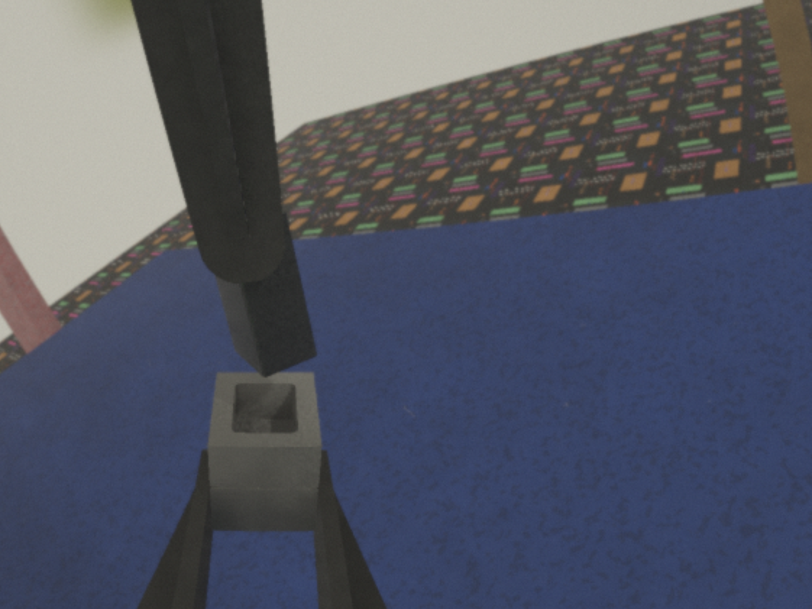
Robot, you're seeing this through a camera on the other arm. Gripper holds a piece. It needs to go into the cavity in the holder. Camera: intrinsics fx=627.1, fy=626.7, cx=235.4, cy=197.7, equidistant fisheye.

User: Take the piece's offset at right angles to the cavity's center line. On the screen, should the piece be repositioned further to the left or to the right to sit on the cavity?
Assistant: It should be repositioned further to the left.
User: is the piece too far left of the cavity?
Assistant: no
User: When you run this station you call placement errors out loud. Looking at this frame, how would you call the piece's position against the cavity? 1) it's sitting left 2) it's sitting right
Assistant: 2
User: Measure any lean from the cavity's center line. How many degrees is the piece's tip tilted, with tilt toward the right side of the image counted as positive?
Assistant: 13°
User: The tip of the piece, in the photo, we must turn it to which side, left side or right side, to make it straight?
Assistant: left
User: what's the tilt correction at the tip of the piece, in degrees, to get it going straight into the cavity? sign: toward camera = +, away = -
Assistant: -5°
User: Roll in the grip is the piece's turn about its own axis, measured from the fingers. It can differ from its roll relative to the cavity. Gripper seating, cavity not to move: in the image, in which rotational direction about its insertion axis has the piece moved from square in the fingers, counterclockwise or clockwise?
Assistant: Counterclockwise
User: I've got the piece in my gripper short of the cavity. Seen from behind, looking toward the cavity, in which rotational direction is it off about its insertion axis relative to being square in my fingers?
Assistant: Counter-clockwise
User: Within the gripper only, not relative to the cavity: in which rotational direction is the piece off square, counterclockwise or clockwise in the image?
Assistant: Counterclockwise
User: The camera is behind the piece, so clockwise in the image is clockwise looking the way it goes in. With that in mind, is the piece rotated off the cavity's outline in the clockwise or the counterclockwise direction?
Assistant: It's rotated off in the counterclockwise direction.
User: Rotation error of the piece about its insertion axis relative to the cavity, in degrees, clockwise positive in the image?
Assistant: -25
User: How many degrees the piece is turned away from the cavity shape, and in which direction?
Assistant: 25° counterclockwise
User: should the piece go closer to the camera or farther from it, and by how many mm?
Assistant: closer to the camera, 2 mm
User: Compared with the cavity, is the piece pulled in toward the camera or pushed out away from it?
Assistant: Pushed out
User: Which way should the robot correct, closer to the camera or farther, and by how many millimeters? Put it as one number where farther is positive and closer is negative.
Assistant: -2 mm
